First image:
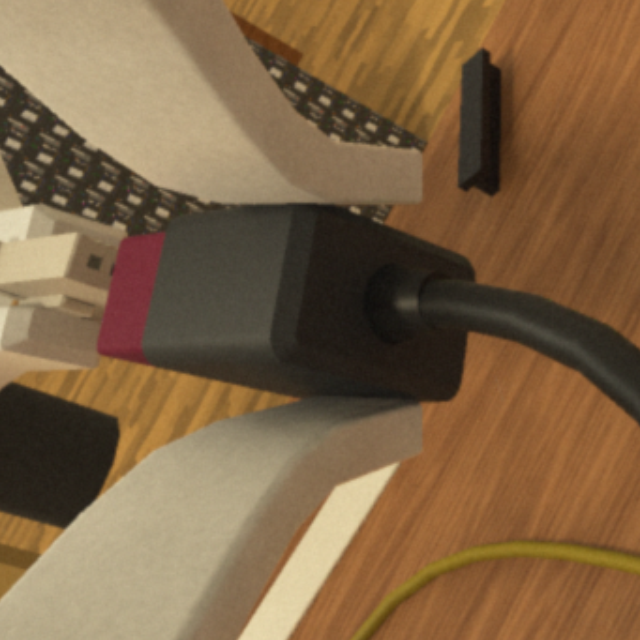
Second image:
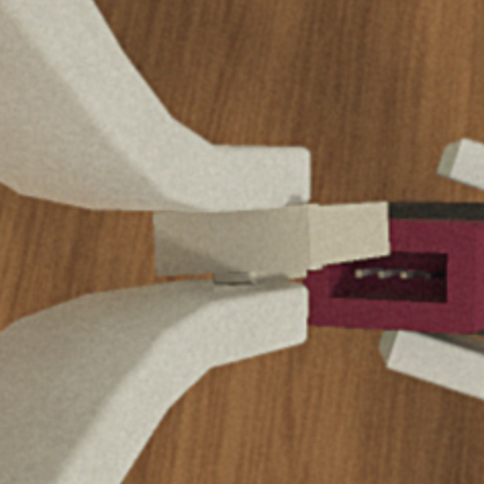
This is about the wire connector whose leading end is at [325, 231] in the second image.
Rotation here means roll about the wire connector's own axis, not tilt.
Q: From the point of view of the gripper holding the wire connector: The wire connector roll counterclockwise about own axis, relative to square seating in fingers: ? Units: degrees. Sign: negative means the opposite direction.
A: 4

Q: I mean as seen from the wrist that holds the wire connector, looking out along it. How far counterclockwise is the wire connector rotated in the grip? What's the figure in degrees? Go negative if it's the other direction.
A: 4
